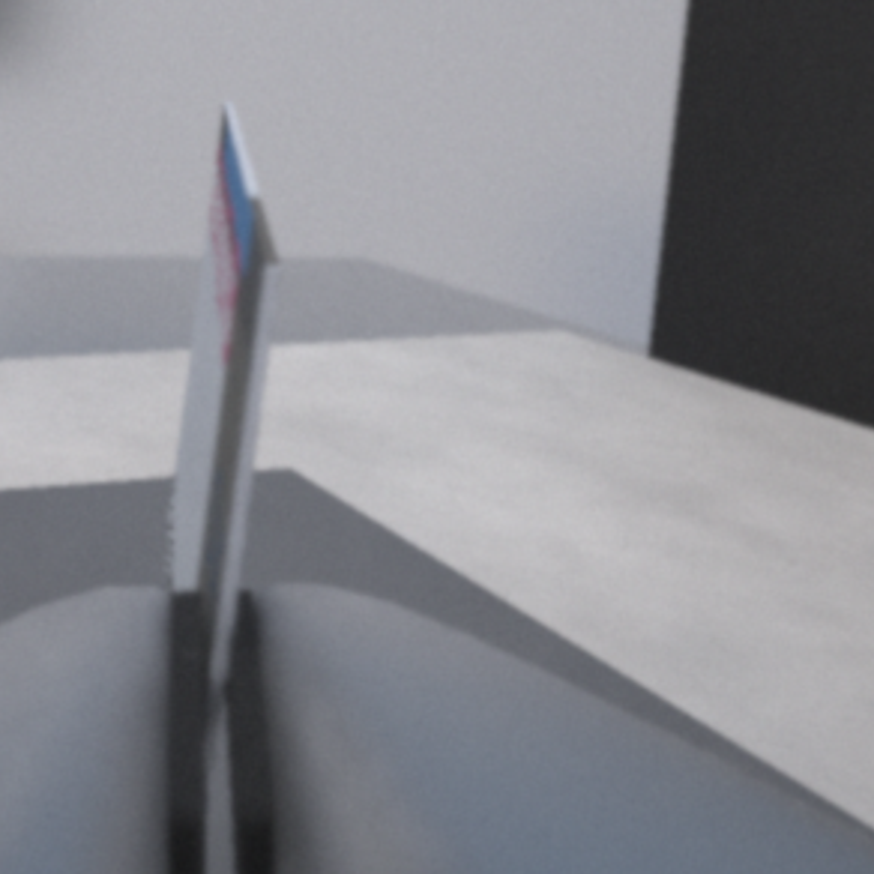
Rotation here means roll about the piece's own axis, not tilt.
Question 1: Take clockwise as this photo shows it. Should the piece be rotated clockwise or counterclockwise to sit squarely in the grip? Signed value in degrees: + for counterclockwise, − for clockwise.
+8

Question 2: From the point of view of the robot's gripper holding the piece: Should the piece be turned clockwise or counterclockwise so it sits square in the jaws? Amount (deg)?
Counterclockwise, 8°
